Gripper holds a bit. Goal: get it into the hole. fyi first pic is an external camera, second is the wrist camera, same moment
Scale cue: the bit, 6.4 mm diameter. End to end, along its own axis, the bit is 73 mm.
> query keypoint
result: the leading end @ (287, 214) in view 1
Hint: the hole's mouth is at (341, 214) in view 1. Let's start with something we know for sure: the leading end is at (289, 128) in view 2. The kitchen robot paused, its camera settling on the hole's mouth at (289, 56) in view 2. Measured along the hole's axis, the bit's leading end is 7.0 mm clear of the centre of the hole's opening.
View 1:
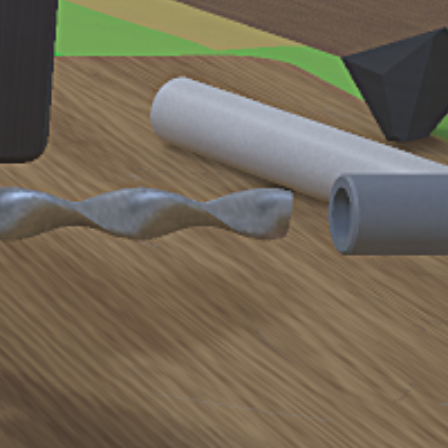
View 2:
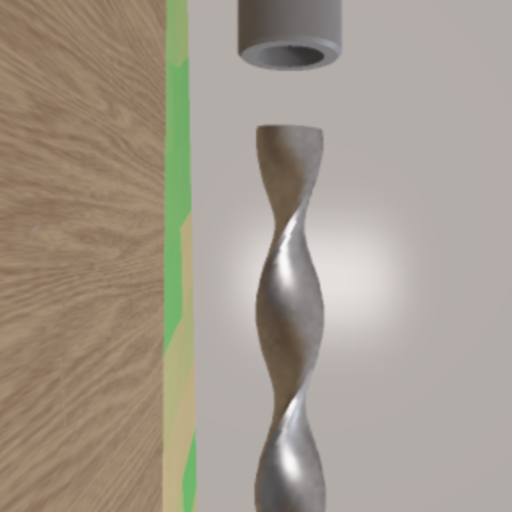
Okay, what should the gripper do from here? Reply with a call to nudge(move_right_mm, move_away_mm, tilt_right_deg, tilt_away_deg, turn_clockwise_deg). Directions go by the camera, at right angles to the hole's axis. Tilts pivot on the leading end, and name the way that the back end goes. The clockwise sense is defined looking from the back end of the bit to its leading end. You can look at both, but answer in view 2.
nudge(0.0, 0.0, 0, 0, 0)
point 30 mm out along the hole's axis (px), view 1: (105, 214)
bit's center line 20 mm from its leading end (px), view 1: (129, 214)
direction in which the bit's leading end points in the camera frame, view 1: [0.96, 0.01, 0.26]
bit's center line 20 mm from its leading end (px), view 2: (289, 343)
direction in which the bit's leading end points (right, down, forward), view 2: [0.00, -0.99, 0.15]
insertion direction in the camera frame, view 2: [0.00, -0.99, 0.15]
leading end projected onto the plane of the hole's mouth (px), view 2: (289, 56)
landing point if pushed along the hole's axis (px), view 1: (341, 214)
